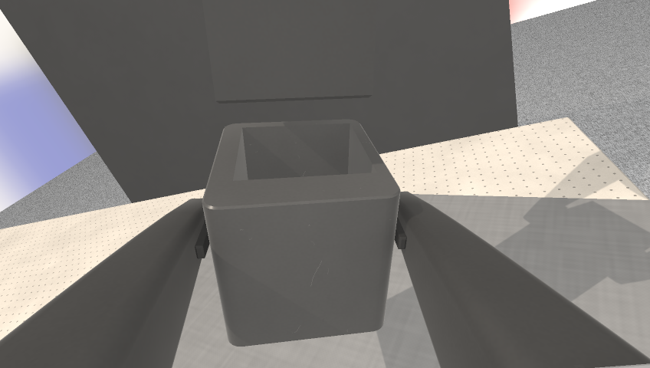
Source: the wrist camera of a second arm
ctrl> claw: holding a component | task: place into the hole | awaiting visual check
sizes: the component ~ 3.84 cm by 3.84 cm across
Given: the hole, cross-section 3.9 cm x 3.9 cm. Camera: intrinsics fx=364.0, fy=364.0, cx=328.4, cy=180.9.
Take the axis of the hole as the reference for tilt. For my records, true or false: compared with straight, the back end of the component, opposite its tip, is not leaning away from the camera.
False
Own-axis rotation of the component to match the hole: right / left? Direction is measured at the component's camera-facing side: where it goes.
Left
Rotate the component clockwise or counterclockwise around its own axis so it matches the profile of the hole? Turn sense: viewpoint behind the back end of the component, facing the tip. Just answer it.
Clockwise
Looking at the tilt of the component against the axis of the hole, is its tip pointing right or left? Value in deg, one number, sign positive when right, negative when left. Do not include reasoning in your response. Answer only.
0
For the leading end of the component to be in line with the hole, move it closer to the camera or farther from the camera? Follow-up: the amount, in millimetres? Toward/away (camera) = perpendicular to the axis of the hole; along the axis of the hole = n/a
1 mm closer
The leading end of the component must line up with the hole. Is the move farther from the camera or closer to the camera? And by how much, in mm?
1 mm closer
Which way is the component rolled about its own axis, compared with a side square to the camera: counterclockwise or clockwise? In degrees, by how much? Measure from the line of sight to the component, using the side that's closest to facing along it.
4° counterclockwise
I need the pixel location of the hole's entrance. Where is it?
(301, 147)
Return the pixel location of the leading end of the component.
(290, 87)
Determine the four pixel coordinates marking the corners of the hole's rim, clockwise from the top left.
(242, 127), (349, 123), (377, 172), (232, 180)
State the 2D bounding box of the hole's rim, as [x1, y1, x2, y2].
[232, 123, 377, 180]
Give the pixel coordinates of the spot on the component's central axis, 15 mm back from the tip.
(288, 32)
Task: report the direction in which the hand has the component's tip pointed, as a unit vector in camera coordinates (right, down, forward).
[0.00, 0.91, 0.41]
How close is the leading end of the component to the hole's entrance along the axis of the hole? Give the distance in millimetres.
19 mm
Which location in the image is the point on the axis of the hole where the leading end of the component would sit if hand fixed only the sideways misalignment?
(299, 88)
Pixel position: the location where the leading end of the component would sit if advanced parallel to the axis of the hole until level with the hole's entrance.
(293, 146)
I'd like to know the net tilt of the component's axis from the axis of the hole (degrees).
5
